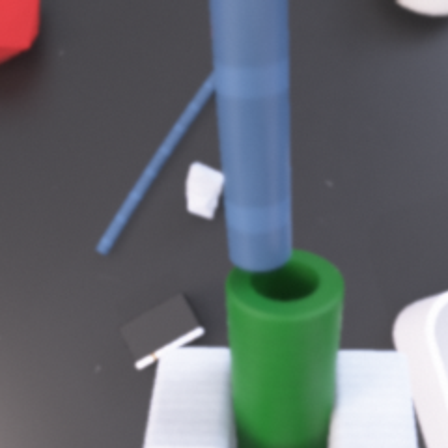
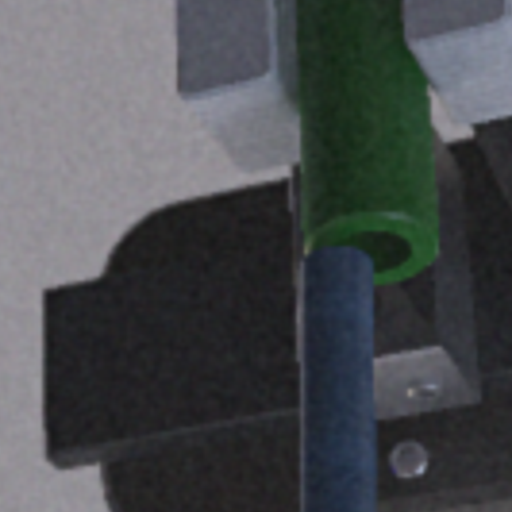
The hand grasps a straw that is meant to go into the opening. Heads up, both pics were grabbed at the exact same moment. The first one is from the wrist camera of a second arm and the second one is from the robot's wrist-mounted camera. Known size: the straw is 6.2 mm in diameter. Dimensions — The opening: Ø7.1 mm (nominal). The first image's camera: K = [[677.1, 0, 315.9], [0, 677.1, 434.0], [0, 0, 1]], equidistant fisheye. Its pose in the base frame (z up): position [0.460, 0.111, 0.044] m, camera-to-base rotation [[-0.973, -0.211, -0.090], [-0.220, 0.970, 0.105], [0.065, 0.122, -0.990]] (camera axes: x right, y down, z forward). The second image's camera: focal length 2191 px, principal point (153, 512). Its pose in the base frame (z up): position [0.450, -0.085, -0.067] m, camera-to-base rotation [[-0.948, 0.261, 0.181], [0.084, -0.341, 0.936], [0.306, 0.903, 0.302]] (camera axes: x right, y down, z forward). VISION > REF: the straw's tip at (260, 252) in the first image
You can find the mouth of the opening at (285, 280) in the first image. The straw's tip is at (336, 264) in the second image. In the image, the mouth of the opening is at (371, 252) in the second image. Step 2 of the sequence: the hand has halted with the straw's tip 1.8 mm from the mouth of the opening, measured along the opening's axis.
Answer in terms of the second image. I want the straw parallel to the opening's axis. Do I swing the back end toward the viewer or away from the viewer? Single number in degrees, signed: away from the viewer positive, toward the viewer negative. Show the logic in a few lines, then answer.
If it were straight, the straw would be seen about 58° from end-on
It's seen about 59° from end-on
Its back end leans 59 - 58 = 1° away from the viewer, so its tip points toward the viewer
So: -1
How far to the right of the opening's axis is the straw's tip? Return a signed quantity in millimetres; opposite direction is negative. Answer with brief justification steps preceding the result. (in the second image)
Tip at (336, 264), opening at (371, 252)
Gap along the axis ≈ 1.8 mm
Pushed straight in, it lands at (336, 246)
Its miss has a component of 35.4 px to the left
Scale that way ≈ 11.5 px/mm
Offset = 35.4 / 11.5 = 3.1 mm
So: -3.1
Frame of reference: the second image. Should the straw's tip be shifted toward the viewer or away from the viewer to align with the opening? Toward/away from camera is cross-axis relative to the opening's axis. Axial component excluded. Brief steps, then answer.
The second image: tip at (336, 264), opening at (371, 252)
The first image: tip at (260, 252), opening at (285, 280)
Let g be the gap along the axis, d the offset away from the second image's camera, and s the offset to the right in the second image
s ≈ -3.1 mm
In the second image it looks 0.8 mm out along the axis: 0.85 g + 0.53 d = 0.8
In the first image it looks 2.8 mm out along the axis: 0.8 g - 0.58 d - 0.18 s = 2.8
Solving: g = 1.8 mm, d = -1.4 mm
So: away
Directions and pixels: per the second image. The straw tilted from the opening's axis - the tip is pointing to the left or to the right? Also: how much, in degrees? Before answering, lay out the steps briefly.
Tip at (336, 264)
20 mm back along its center line: (337, 472)
If it were straight, that would be at (345, 470)
The difference has a component of 7.6 px to the left
At about 12.09 px/mm, that's 7.6 / 12.09 = 0.6 mm
Its back end leans asin(0.6 / 20) = 2° that way, so its tip points to the right
So: right, 2°
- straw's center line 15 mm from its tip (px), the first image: (253, 116)
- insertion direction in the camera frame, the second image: [0.00, -0.90, 0.43]
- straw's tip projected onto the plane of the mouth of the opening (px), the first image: (260, 267)
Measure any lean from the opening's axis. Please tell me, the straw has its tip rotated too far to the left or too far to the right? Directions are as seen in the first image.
Too far to the right.
